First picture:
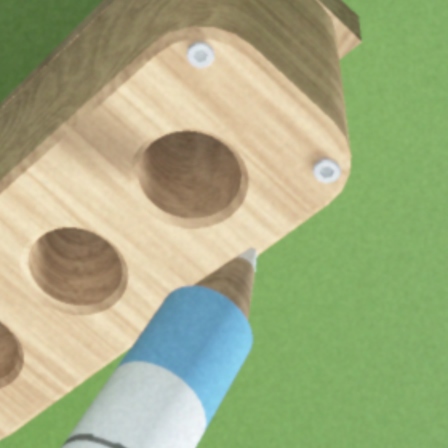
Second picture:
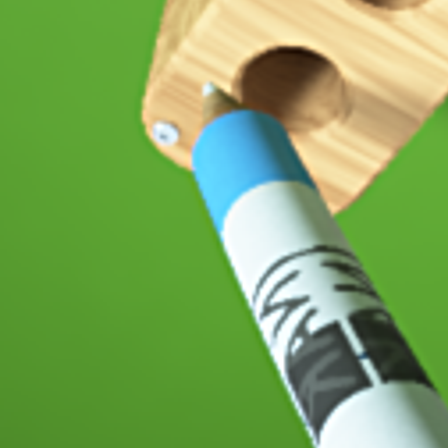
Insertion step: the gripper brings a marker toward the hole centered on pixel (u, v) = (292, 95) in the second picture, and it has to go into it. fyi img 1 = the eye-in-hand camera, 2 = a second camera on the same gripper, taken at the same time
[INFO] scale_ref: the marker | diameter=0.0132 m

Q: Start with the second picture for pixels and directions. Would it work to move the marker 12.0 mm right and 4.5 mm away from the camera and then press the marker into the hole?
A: Not yet. Swing the marker's back end 17 deg left and 8 deg away from the camera, pivoting on its leading end. Then make that move, and guide it straight in.
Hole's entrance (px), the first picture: [188, 179]
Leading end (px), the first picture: [252, 251]
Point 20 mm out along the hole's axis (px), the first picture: [178, 255]
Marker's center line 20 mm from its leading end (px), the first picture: [201, 332]
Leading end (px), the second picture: [209, 85]
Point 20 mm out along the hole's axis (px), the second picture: [288, 182]
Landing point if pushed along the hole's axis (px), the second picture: [213, 59]
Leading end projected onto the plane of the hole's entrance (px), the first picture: [253, 226]
